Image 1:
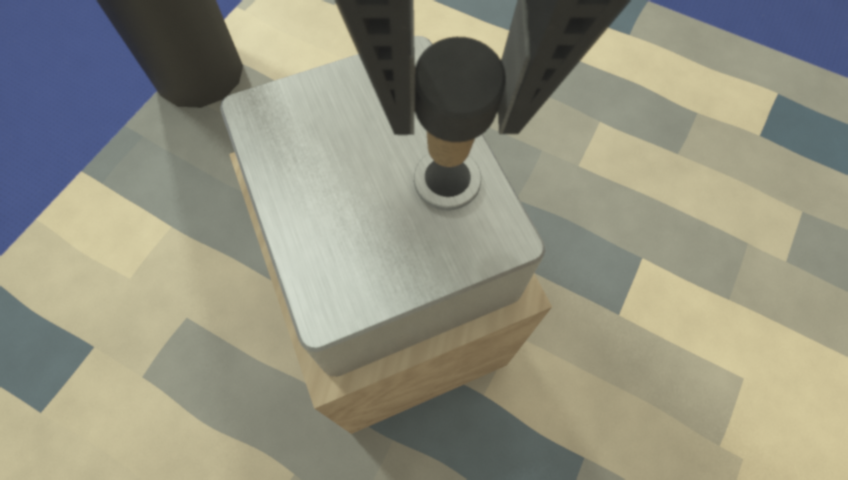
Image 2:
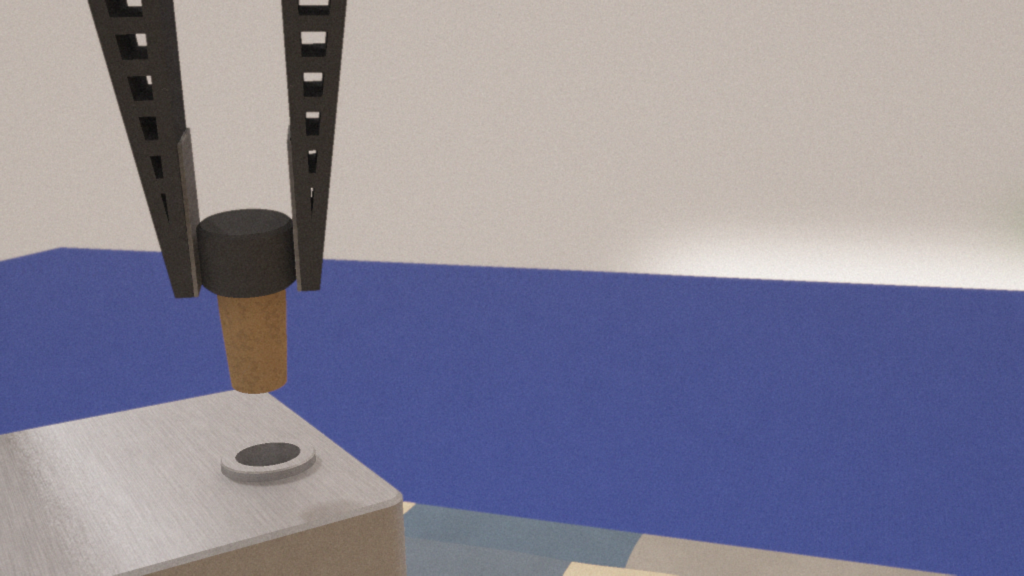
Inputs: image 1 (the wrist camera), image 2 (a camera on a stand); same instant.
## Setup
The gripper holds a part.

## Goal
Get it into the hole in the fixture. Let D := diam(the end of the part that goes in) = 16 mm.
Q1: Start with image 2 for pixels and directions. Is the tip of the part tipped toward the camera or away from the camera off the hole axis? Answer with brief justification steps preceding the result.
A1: Tip at (259, 381)
30 mm back along its center line: (249, 268)
If it were straight, that would be at (249, 263)
The difference has a component of 3.6 px toward the camera
At about 0.75 px/mm, that's 3.6 / 0.75 = 4.8 mm
Its rear end leans asin(4.8 / 30) = 9° that way, so its tip points away from the camera
Final answer: away

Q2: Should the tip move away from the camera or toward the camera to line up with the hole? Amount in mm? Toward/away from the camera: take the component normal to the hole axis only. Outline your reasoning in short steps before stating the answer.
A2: Image 2: tip at (259, 381), hole at (268, 454)
Image 1: tip at (449, 146), hole at (447, 176)
Let g be the gap along the axis, d the offset away from image 2's camera, and s the offset to the right in image 2
s ≈ -0.6 mm
In image 2 it looks 18.1 mm out along the axis: 0.93 g + 0.36 d = 18.1
In image 1 it looks 9.3 mm out along the axis: 0.51 g + 0.84 d + 0.17 s = 9.3
Solving: g = 19.8 mm, d = -0.8 mm
Final answer: away, 0.8 mm
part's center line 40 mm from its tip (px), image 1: (459, 78)
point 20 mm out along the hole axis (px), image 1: (450, 144)
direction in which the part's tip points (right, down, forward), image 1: [-0.02, 0.25, 0.97]
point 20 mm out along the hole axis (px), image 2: (261, 378)
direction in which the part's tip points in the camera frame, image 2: [-0.01, 0.93, 0.37]
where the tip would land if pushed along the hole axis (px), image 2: (265, 455)
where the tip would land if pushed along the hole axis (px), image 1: (446, 178)
